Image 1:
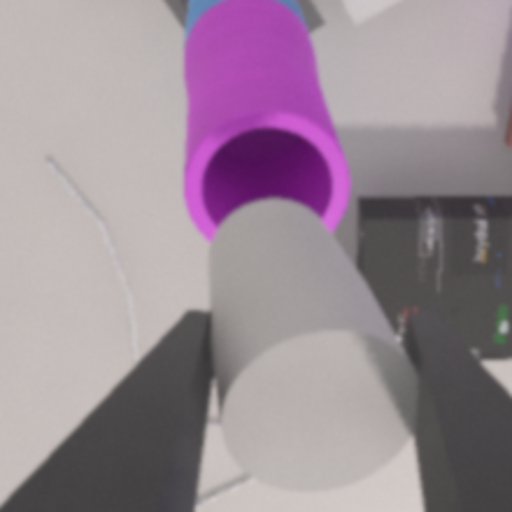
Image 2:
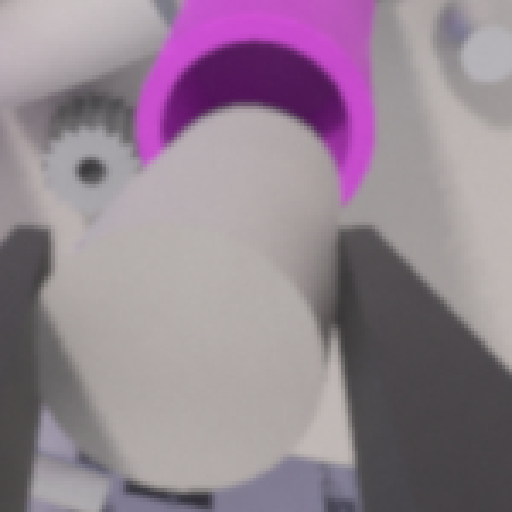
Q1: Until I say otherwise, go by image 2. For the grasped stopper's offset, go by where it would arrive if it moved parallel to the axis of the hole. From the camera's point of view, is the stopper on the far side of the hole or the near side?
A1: The near side

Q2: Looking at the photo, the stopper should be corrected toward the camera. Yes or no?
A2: No

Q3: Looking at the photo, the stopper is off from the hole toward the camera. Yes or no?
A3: Yes

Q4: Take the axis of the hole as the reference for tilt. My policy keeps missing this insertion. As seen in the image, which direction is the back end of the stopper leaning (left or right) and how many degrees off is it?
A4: Left, 5 degrees

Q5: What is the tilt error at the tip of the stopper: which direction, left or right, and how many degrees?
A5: Right, 5°

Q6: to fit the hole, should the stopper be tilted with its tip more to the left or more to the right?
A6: left

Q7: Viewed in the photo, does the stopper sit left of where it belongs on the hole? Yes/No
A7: No

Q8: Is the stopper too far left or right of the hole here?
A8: right
